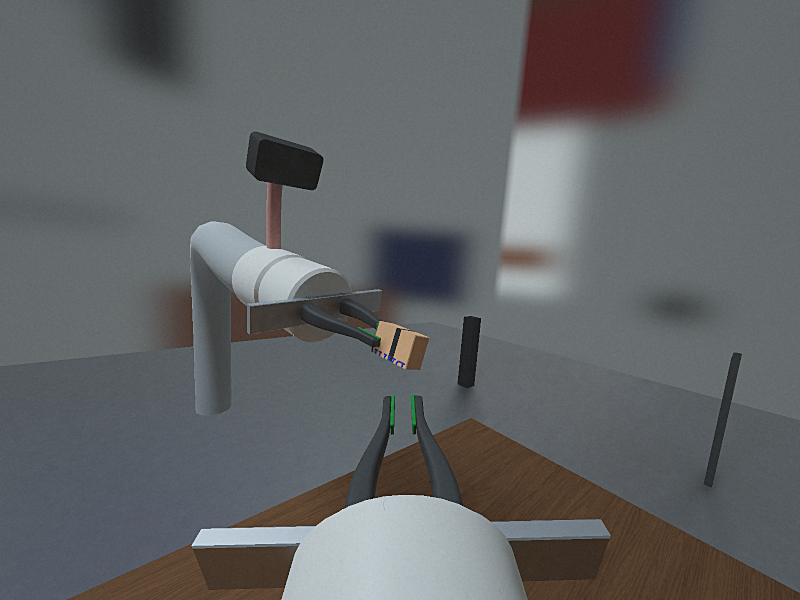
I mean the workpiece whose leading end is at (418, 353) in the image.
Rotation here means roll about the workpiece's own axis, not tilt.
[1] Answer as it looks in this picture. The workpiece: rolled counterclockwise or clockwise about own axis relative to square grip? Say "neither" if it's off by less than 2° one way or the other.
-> Clockwise
